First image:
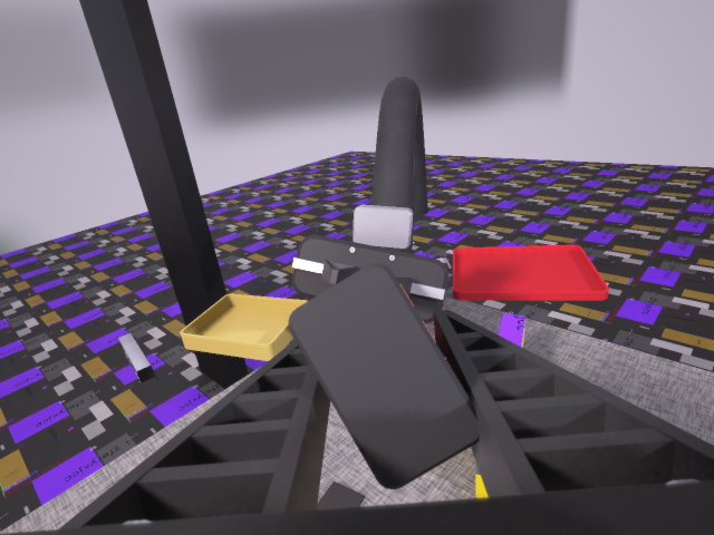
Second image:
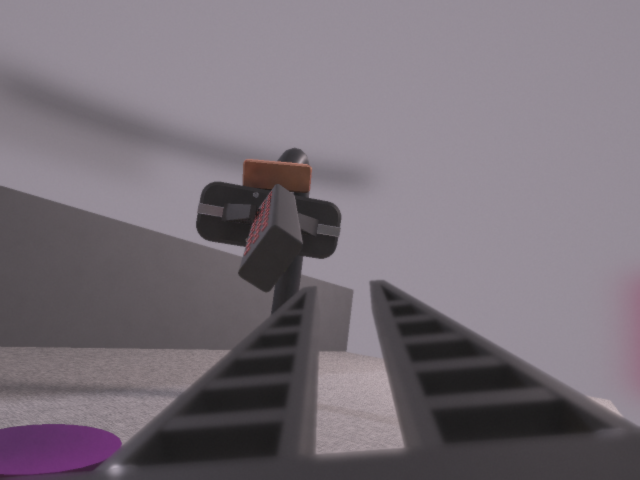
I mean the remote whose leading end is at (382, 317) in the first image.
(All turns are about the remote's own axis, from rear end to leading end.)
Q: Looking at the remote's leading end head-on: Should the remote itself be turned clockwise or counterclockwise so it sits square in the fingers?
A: Counterclockwise
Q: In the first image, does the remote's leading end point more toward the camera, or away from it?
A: Away
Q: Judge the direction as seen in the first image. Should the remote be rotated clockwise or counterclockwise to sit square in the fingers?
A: Clockwise
